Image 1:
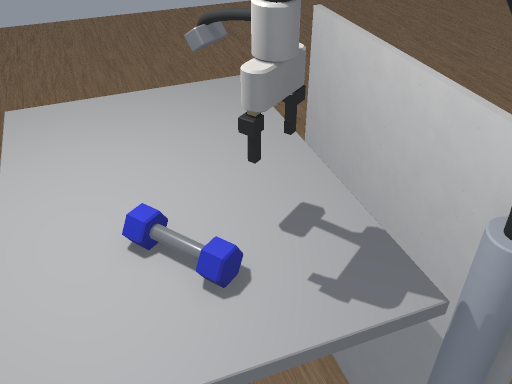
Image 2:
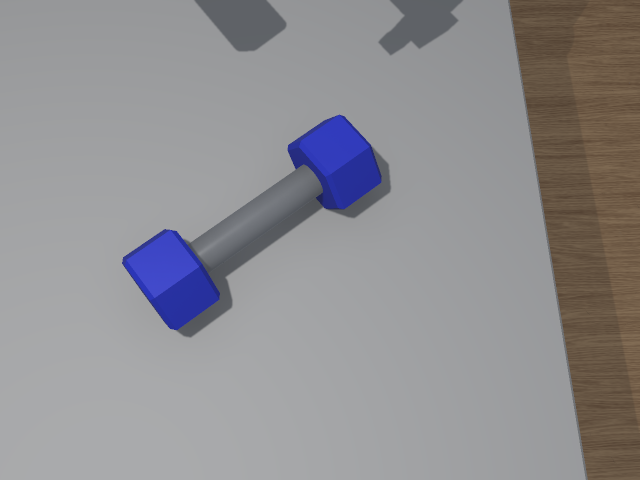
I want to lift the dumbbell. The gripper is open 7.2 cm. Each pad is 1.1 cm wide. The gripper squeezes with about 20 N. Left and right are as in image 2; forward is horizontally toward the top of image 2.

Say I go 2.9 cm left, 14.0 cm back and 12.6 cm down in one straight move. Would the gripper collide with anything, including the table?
No.
